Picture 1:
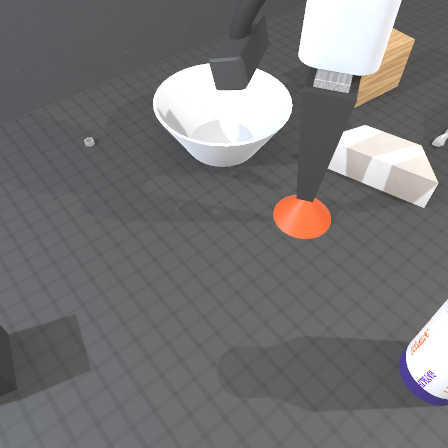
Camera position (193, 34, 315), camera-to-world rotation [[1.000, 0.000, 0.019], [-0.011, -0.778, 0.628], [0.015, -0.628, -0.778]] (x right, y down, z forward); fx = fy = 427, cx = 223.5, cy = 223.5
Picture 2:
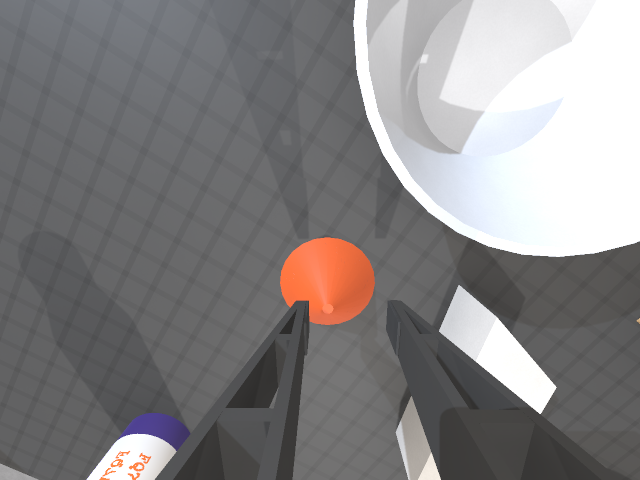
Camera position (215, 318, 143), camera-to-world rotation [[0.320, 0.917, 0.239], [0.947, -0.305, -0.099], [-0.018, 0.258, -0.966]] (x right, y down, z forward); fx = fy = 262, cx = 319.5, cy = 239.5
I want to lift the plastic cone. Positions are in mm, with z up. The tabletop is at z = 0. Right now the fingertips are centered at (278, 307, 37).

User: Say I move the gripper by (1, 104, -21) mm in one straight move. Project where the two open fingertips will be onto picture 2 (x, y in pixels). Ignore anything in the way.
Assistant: (512, 236) and (584, 235)

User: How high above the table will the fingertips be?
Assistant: 16 mm

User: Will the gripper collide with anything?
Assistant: Yes.

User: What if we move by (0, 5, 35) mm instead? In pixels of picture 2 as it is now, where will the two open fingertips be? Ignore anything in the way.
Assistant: (317, 368) and (426, 368)

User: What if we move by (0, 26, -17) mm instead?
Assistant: (359, 283) and (429, 283)
